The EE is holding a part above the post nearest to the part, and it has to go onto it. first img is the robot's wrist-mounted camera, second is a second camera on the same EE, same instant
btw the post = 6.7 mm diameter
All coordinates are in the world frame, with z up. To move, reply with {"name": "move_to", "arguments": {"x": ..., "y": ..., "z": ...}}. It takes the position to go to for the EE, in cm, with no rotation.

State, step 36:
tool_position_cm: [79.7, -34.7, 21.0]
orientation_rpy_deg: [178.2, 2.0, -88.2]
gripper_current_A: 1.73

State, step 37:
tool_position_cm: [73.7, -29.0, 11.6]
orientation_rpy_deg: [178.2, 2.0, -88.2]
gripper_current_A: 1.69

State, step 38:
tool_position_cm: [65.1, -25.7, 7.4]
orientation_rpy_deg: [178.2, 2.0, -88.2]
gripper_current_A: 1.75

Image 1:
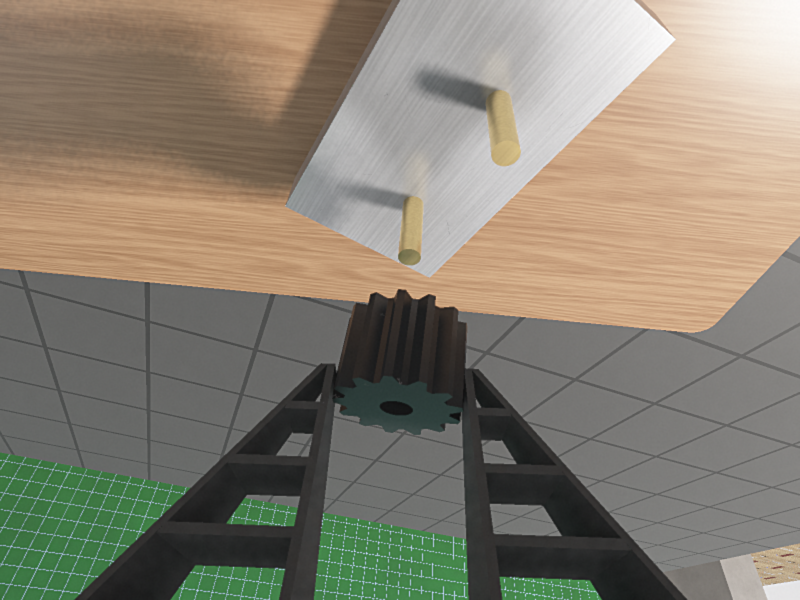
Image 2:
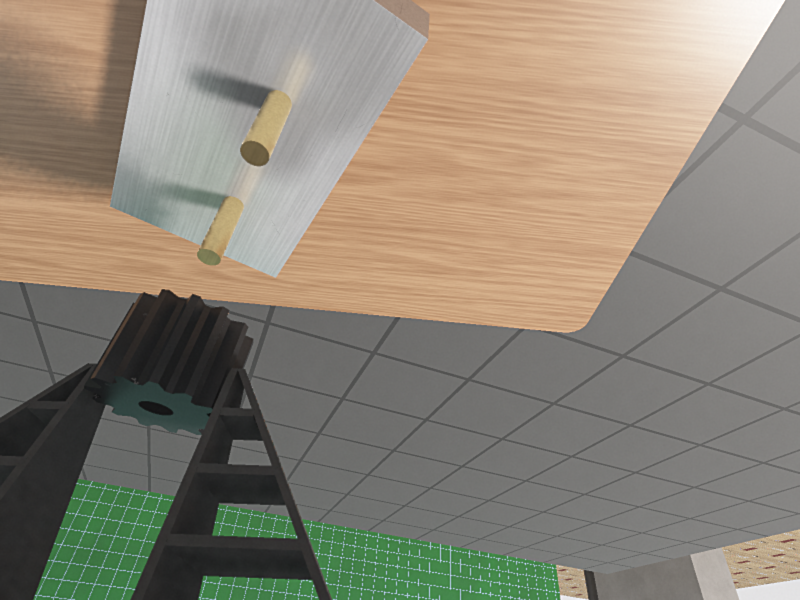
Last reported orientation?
[178.2, 2.0, -88.2]
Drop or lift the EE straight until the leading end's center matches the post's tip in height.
{"name": "move_to", "arguments": {"x": 65.1, "y": -25.7, "z": 5.4}}
